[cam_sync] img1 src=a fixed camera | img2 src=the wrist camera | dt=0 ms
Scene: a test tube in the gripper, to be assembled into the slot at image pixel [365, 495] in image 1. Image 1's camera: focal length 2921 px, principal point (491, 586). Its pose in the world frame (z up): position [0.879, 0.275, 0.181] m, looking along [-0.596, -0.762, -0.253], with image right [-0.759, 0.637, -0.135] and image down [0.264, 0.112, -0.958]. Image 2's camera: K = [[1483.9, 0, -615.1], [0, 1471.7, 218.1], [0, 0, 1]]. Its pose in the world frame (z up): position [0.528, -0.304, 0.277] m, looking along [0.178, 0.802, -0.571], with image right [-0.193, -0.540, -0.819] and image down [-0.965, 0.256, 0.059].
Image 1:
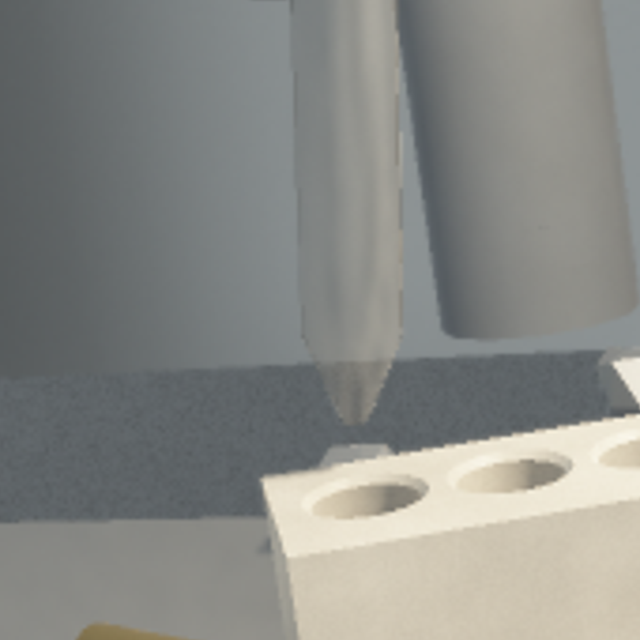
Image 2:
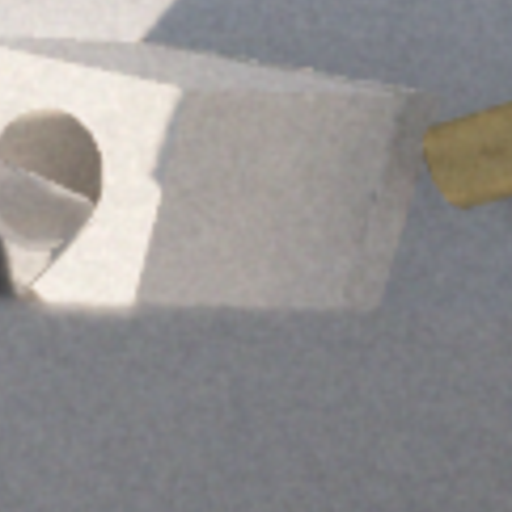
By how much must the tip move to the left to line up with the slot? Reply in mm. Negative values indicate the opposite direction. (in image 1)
0.0
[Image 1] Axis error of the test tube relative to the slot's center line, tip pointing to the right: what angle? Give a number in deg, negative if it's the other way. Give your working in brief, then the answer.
Tip at (354, 420)
50 mm back along its center line: (348, 171)
If it were straight, that would be at (320, 173)
The difference has a component of 28.3 px to the right
At about 5.24 px/mm, that's 28.3 / 5.24 = 5.4 mm
Its back end leans asin(5.4 / 50) = 6° that way, so its tip points to the left
Final answer: -6
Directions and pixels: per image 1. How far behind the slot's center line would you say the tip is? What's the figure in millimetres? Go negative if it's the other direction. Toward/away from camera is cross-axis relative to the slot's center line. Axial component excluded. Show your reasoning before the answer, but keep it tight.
Image 1: tip at (354, 420), slot at (365, 495)
Image 2: tip at (80, 213), slot at (36, 174)
Let g be the gap along the axis, d the offset away from image 1's camera, and s the offset to the right in image 1
s ≈ 0.0 mm
In image 1 it looks 14.9 mm out along the axis: 0.94 g + 0.33 d = 14.9
In image 2 it looks -5.9 mm out along the axis: 0.62 g - 0.74 d + 0.28 s = -5.9
Solving: g = 10.1 mm, d = 16.4 mm
Final answer: 16.4
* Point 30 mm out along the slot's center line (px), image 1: (344, 347)
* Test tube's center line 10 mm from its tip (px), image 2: (32, 221)
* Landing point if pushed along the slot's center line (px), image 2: (125, 211)
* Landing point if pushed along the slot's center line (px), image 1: (361, 468)
